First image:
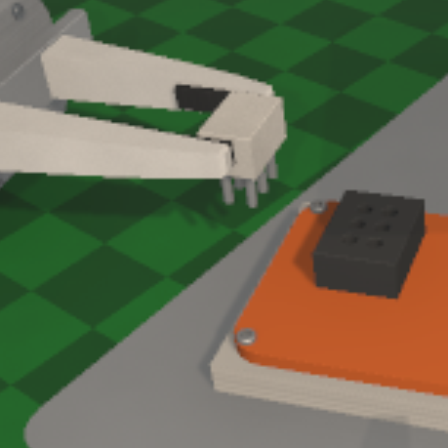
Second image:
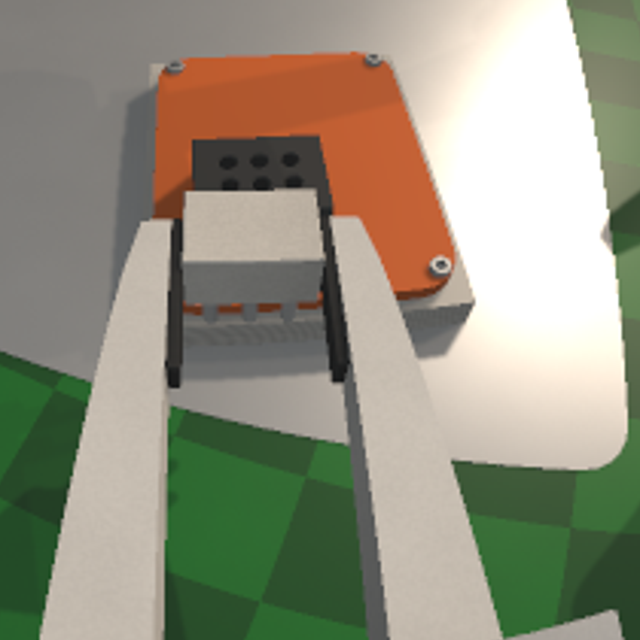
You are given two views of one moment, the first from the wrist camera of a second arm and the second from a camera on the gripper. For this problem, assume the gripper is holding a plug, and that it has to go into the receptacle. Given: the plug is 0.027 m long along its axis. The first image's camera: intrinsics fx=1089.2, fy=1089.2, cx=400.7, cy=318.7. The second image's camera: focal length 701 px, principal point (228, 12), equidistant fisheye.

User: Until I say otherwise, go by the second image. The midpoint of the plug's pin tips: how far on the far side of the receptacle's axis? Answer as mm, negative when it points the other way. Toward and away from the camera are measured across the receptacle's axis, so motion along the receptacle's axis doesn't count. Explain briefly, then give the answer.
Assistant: The second image: leading end at (248, 301), receptacle at (260, 172)
The first image: leading end at (251, 188), receptacle at (369, 224)
Let g be the gap along the axis, d the offset away from the second image's camera, and s the offset to the right in the second image
s ≈ -1.3 mm
In the second image it looks -27.9 mm out along the axis: 0.67 g + 0.74 d = -27.9
In the first image it looks 14.0 mm out along the axis: 0.81 g - 0.25 d - 0.54 s = 14.0
Solving: g = 3.7 mm, d = -41.1 mm
Answer: -41.1
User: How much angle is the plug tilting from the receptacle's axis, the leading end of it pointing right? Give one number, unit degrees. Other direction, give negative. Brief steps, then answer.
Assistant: Leading end at (248, 301)
20 mm back along its center line: (250, 246)
If it were straight, that would be at (250, 246)
The difference has a component of 0.0 px left
At about 5.3 px/mm, that's 0.0 / 5.3 = 0.0 mm
Its upper end leans asin(0.0 / 20) = 0° that way
Answer: 0
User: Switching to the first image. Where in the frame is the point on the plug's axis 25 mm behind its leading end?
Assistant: (240, 119)
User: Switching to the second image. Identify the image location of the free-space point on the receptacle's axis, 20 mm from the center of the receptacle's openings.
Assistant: (262, 115)
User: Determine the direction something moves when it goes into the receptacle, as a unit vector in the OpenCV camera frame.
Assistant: [0.00, 0.82, 0.57]
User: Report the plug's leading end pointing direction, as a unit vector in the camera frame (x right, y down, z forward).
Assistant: [0.00, 0.82, 0.57]
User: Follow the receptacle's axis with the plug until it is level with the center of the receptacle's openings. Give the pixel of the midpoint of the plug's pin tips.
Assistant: (248, 310)
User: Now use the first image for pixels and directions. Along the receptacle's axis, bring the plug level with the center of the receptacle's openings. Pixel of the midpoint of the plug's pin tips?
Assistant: (252, 197)
